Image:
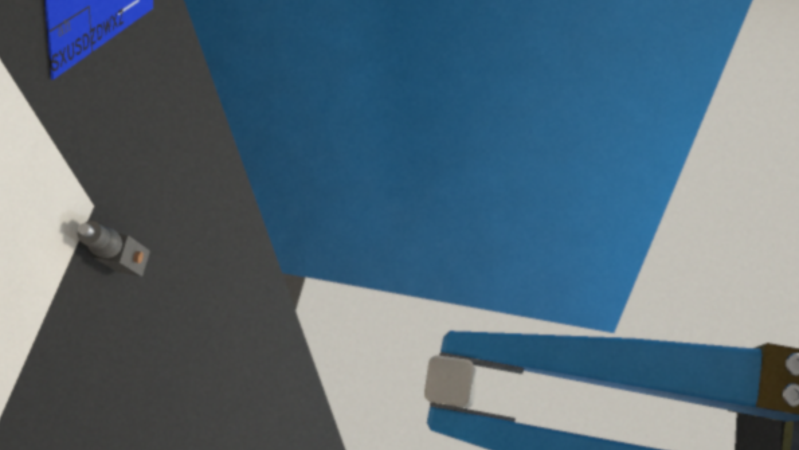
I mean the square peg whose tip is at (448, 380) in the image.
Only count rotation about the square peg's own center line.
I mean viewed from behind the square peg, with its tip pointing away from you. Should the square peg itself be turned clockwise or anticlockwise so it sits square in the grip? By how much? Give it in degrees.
3° anticlockwise
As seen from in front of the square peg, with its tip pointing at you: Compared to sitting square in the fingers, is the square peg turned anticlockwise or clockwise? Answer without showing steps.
Anticlockwise
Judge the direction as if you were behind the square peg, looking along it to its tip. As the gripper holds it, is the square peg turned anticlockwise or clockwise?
Clockwise
